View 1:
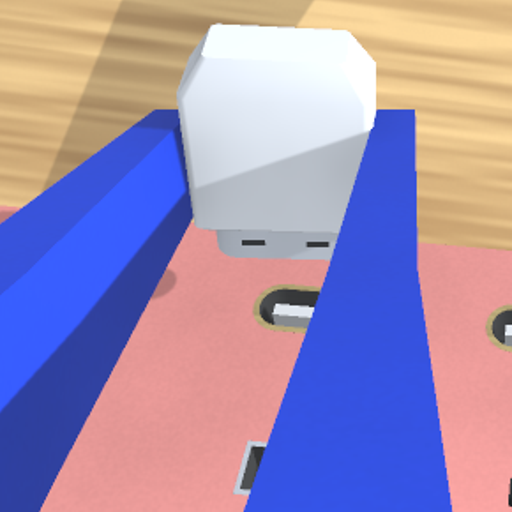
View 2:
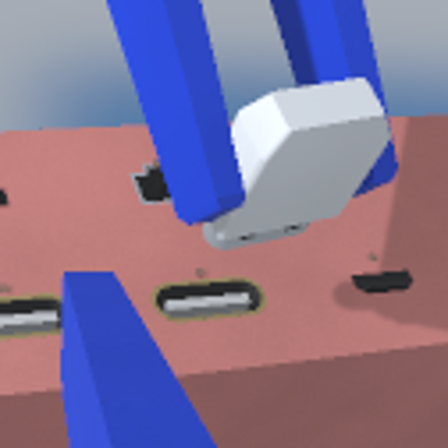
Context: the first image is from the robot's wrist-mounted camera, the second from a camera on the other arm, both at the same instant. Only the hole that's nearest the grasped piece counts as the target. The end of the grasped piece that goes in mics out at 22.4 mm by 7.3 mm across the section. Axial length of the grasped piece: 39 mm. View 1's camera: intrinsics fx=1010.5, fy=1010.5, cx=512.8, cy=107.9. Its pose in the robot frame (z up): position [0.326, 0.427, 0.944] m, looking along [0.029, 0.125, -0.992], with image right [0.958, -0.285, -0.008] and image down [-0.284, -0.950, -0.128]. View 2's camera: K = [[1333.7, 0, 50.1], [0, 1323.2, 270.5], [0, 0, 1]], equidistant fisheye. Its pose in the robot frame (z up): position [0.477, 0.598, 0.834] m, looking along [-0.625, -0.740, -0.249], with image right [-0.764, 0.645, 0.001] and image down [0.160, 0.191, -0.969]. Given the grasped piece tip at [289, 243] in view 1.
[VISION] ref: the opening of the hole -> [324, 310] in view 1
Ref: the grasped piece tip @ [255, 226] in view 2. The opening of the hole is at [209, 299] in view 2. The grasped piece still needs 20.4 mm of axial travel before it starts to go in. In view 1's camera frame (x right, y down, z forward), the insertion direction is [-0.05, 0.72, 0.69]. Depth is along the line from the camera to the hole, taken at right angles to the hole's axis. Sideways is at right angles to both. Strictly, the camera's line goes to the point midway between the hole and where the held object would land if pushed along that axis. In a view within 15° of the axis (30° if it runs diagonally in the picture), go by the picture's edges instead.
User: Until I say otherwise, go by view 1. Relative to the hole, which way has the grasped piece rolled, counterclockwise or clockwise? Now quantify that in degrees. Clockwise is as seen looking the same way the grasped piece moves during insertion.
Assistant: Counterclockwise, 7°
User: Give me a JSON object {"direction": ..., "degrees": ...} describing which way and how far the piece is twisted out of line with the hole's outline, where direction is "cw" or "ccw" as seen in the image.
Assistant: {"direction": "ccw", "degrees": 7}
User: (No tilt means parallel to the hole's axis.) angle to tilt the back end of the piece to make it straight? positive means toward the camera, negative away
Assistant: +6°
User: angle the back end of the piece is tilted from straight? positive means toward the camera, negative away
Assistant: -6°
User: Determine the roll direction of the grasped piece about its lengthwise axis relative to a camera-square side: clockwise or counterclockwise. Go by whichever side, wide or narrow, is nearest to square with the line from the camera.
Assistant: Clockwise
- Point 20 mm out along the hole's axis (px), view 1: [314, 239]
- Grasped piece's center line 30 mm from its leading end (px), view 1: [280, 93]
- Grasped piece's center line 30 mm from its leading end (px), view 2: [311, 133]
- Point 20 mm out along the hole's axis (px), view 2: [240, 236]
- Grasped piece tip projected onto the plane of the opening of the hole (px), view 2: [223, 291]
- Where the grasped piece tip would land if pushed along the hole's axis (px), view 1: [302, 316]
